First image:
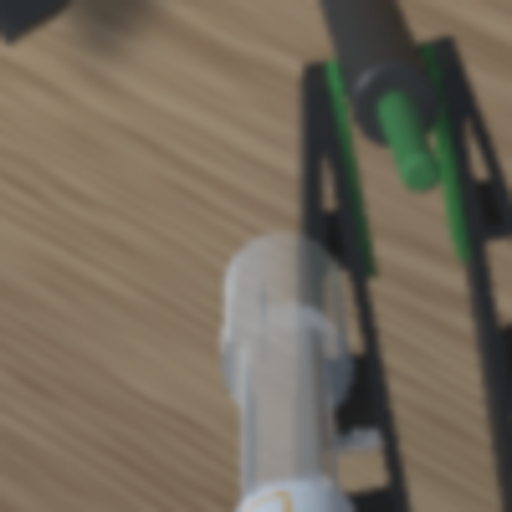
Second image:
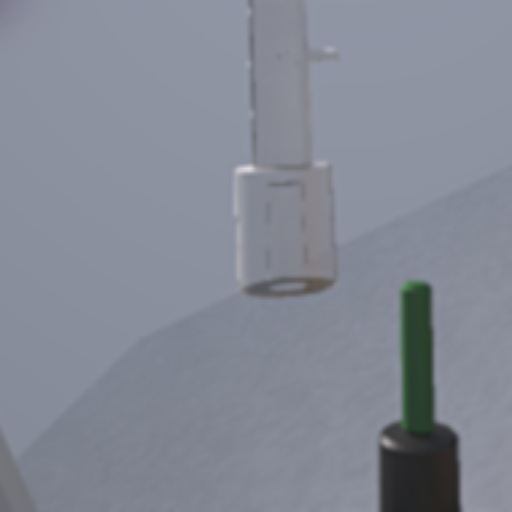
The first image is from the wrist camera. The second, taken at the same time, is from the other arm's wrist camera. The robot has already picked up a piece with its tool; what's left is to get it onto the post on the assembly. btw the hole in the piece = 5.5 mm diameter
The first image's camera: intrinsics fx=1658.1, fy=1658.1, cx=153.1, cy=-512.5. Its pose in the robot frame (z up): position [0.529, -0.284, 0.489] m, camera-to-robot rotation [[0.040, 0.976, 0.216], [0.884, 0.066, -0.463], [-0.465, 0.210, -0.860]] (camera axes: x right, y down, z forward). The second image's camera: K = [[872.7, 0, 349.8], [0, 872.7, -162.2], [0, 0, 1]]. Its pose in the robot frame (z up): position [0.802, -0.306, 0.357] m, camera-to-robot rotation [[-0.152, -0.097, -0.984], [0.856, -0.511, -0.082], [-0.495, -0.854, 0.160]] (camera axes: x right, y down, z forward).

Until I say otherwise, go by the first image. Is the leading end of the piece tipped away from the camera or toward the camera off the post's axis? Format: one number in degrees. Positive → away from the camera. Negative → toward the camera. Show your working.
If it were straight, the piece would be seen about 28° from end-on
It's seen about 28° from end-on
Its rear end leans 28 - 28 = 0°
So: 0
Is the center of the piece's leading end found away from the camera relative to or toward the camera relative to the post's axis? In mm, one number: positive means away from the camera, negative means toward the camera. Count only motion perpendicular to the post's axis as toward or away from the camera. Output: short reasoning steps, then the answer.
The first image: leading end at [284, 290], post at [421, 176]
The second image: leading end at [288, 286], post at [415, 282]
Let g be the gap along the axis, d the offset away from the first image's camera, and s the offset to the right in the first image
s ≈ -20.0 mm
In the first image it looks 6.8 mm out along the axis: 0.44 g + 0.89 d + 0.09 s = 6.8
In the second image it looks -0.9 mm out along the axis: 0.98 g - 0.19 d + 0.02 s = -0.9
Solving: g = 1.2 mm, d = 9.0 mm
So: 9.0
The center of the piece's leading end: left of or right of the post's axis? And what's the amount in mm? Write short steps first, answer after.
Leading end at [284, 290], post at [421, 176]
Gap along the axis ≈ 1.3 mm
Pushed straight on, it lands at [283, 284]
Its miss has a component of 160.8 px left
Scale that way ≈ 8.05 px/mm
Offset = 160.8 / 8.05 = 20.0 mm
So: Left, 20.0 mm
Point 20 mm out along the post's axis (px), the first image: [451, 257]
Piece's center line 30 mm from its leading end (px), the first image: [290, 438]
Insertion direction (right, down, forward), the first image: [0.00, -0.04, 1.00]
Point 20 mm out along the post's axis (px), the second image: [413, 147]
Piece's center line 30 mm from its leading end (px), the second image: [280, 75]
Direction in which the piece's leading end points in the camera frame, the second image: [0.06, 0.96, -0.29]
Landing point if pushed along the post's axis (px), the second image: [287, 296]
